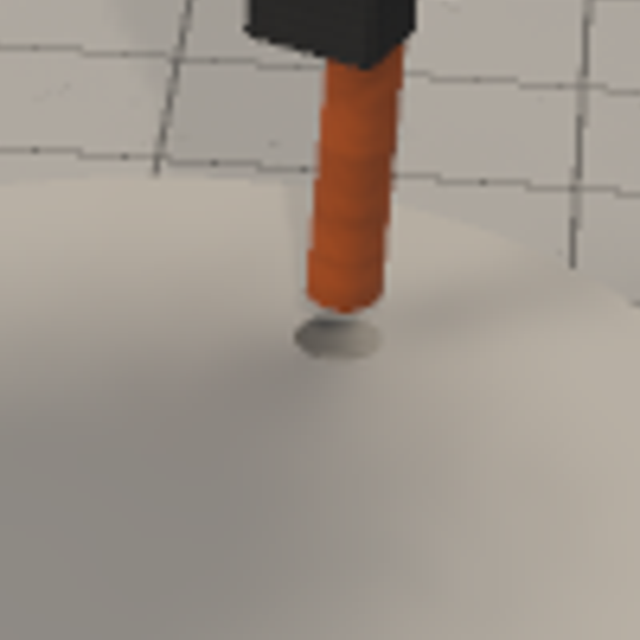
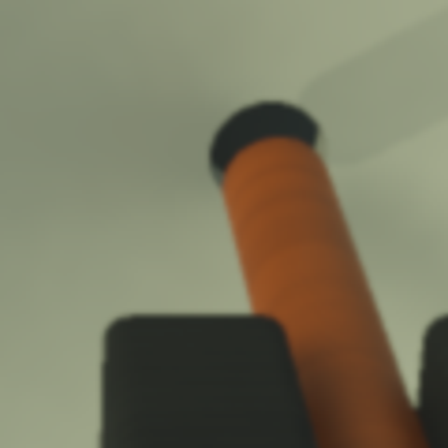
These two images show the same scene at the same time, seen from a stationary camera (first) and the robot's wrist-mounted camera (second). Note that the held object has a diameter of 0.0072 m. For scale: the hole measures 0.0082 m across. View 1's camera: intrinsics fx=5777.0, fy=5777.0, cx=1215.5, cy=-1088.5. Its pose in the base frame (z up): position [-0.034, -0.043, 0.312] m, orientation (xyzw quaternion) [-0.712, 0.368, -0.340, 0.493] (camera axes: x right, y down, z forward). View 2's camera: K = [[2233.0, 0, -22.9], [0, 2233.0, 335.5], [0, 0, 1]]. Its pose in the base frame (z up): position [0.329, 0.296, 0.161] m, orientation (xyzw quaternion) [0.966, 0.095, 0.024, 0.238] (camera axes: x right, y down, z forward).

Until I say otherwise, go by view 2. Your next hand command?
It's lined up and straight, so guide it straight in.
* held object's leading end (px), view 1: (343,296)
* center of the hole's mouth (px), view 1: (338,338)
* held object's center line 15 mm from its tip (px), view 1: (356,154)
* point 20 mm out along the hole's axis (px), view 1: (355,149)
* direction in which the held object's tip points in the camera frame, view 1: [-0.12, 0.95, 0.28]
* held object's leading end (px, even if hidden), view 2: (275,184)
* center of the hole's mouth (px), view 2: (268,156)
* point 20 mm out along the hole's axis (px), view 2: (306,285)
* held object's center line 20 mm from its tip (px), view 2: (317,321)
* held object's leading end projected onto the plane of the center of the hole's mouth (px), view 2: (267,157)
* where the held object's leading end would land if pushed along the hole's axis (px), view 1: (339,338)
